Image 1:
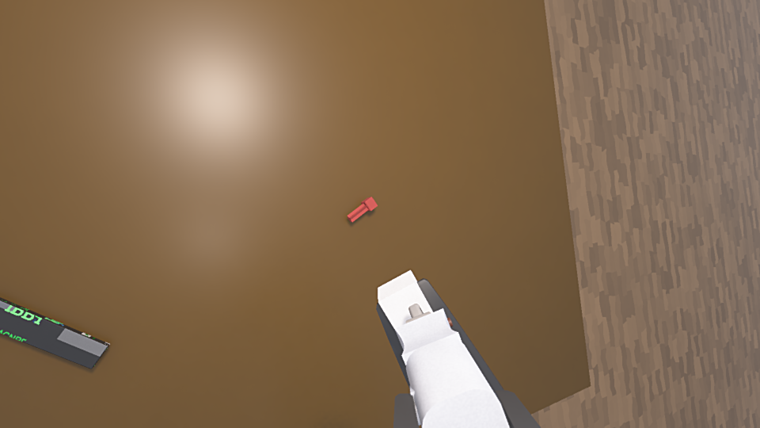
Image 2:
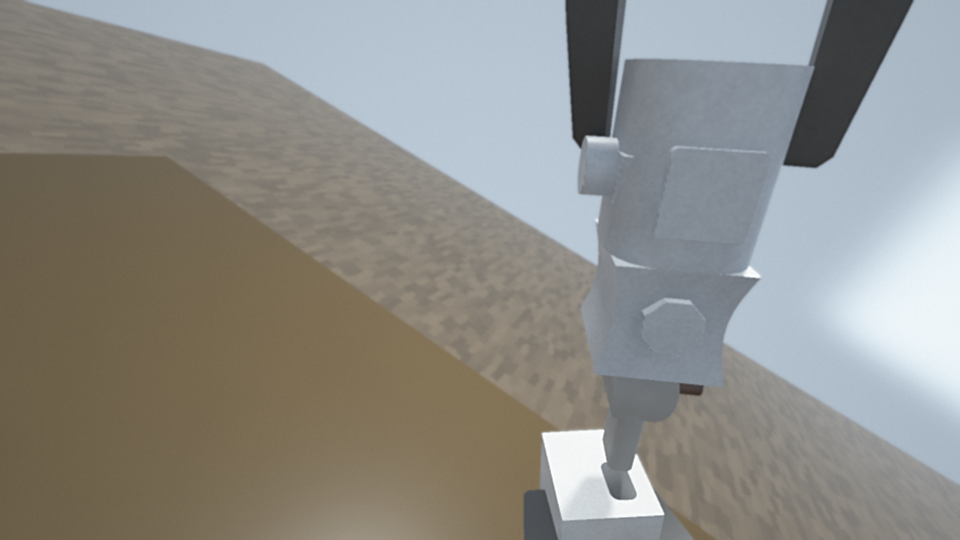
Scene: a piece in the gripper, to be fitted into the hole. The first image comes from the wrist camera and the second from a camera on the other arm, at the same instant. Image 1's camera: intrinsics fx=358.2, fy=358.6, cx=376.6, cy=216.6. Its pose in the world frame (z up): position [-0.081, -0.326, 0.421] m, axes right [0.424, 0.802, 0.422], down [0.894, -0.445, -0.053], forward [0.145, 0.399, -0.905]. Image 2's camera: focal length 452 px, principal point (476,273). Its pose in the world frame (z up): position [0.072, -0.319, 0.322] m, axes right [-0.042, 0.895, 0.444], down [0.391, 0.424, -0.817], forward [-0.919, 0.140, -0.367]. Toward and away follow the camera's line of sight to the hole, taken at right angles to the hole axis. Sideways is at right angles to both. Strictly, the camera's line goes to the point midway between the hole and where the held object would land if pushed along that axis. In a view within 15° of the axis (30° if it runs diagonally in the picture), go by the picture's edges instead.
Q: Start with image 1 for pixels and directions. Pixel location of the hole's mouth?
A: (417,313)
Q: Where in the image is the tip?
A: (415,313)
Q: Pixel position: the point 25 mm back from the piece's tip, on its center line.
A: (426,338)
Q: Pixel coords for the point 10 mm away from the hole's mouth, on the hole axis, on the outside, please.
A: (419,322)
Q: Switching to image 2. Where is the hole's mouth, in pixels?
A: (618,480)
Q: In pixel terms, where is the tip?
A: (616,453)
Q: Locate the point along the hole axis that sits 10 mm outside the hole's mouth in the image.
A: (622,445)
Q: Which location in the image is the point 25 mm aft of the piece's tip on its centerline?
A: (638,360)
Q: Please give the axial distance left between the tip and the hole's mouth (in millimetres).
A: 4.9 mm
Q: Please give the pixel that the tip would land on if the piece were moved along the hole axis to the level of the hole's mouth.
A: (614,470)
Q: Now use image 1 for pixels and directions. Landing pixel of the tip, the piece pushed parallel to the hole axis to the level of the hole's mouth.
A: (414,308)
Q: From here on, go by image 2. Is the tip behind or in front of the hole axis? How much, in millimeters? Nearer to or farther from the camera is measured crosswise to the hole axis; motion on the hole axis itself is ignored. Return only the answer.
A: behind, 2.4 mm
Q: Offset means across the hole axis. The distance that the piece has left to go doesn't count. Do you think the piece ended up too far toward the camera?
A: No
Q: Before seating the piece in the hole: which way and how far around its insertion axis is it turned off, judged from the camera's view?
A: clockwise 8°
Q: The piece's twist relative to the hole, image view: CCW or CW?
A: CW
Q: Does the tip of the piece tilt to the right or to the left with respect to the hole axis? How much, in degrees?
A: left, 4°
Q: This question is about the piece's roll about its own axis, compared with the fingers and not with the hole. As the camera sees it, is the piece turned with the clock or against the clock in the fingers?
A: against
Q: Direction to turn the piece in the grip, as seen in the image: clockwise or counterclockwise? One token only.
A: clockwise
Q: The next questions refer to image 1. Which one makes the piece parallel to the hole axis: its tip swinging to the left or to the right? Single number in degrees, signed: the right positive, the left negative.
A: +4
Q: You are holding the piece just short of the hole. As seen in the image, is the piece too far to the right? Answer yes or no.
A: No
